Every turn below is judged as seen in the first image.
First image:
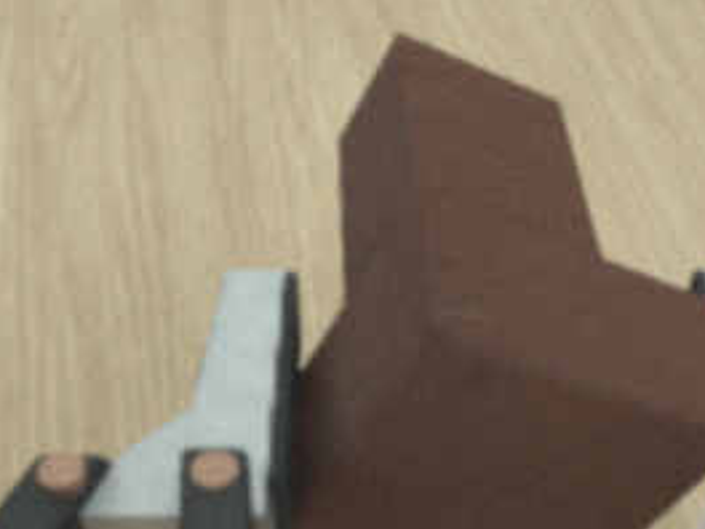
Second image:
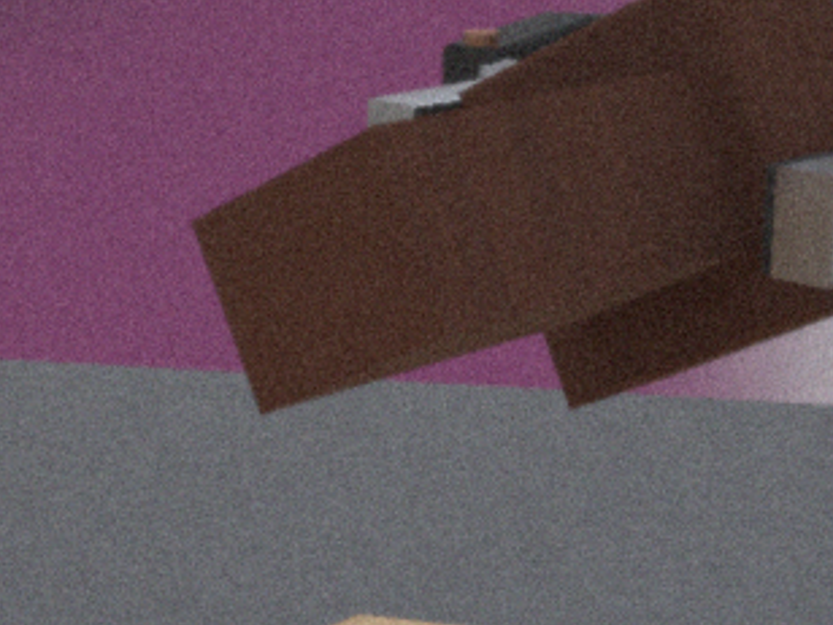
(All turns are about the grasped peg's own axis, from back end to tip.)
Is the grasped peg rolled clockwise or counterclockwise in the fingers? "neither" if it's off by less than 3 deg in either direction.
Clockwise
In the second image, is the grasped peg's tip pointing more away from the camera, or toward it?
Toward
